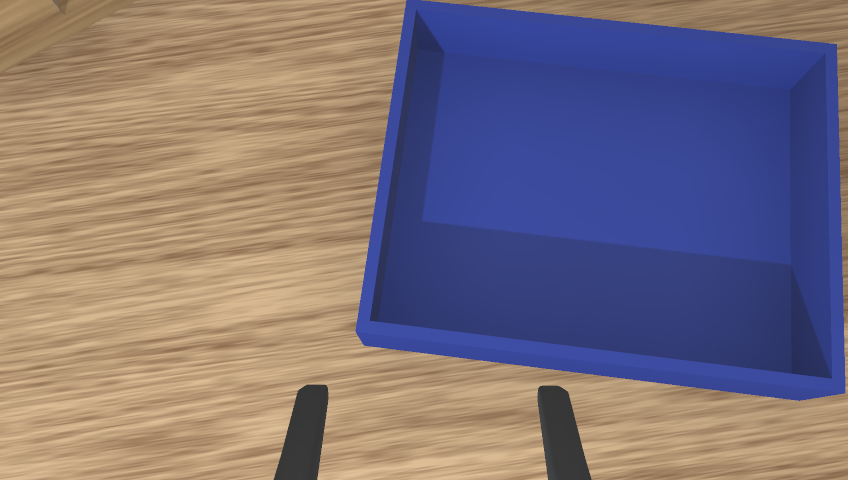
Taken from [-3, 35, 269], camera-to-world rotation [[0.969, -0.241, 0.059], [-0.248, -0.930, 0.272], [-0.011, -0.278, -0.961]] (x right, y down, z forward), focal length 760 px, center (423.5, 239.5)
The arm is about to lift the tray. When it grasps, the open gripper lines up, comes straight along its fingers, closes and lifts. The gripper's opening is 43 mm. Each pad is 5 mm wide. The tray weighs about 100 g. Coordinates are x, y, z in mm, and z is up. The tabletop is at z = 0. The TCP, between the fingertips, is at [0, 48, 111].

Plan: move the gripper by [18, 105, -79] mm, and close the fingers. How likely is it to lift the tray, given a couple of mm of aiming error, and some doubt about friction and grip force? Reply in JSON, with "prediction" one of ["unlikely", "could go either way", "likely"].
{"prediction": "could go either way"}

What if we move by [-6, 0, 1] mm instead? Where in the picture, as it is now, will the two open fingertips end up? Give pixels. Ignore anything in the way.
[300, 398] and [512, 399]

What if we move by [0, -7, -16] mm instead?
[344, 430] and [537, 432]
